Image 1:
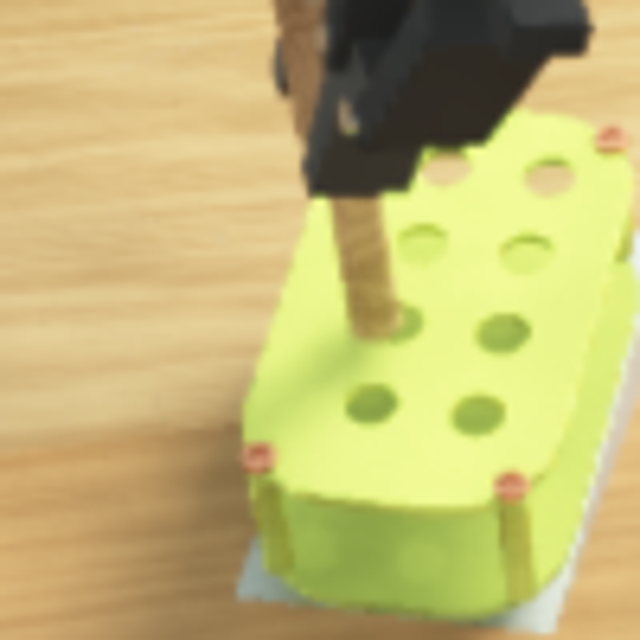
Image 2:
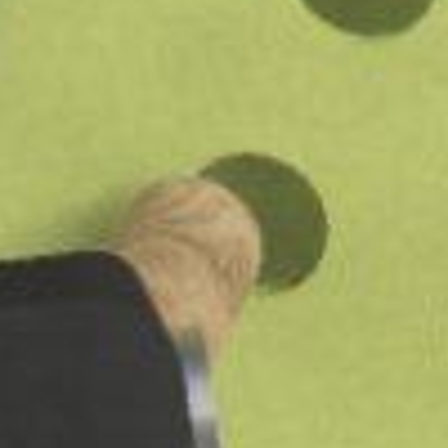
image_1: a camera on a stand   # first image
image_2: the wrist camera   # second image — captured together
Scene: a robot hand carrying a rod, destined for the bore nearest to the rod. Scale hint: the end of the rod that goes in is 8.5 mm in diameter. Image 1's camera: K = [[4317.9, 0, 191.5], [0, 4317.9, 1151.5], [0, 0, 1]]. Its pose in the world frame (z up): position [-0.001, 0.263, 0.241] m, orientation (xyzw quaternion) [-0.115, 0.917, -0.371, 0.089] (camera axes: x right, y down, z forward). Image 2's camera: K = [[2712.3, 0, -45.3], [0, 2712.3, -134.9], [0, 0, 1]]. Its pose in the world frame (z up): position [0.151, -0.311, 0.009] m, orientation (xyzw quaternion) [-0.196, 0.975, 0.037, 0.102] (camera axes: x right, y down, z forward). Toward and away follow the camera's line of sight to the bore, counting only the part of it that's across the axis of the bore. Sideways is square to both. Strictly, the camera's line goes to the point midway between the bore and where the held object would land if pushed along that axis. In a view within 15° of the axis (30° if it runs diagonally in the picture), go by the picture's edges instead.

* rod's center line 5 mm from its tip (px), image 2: [170, 280]
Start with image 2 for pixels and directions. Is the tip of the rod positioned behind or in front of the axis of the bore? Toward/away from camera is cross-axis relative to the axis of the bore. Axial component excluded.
behind
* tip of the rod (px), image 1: [375, 321]
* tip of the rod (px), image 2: [190, 243]
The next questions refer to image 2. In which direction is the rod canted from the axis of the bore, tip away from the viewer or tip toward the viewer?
toward
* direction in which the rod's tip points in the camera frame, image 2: [0.30, -0.29, 0.91]
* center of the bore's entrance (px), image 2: [252, 225]
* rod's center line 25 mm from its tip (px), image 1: [357, 215]
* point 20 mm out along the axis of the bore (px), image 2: [180, 360]
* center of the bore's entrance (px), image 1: [396, 323]
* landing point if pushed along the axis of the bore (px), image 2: [196, 232]
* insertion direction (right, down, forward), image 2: [0.29, -0.22, 0.93]
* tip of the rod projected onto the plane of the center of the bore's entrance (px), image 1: [376, 330]
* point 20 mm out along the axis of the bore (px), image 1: [384, 231]
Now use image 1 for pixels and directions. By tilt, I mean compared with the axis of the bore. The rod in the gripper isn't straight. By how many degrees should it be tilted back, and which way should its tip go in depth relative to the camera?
4°, tip toward the camera
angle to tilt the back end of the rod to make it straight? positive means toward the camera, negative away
-4°
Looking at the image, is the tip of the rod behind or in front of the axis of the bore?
in front
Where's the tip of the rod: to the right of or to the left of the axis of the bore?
left
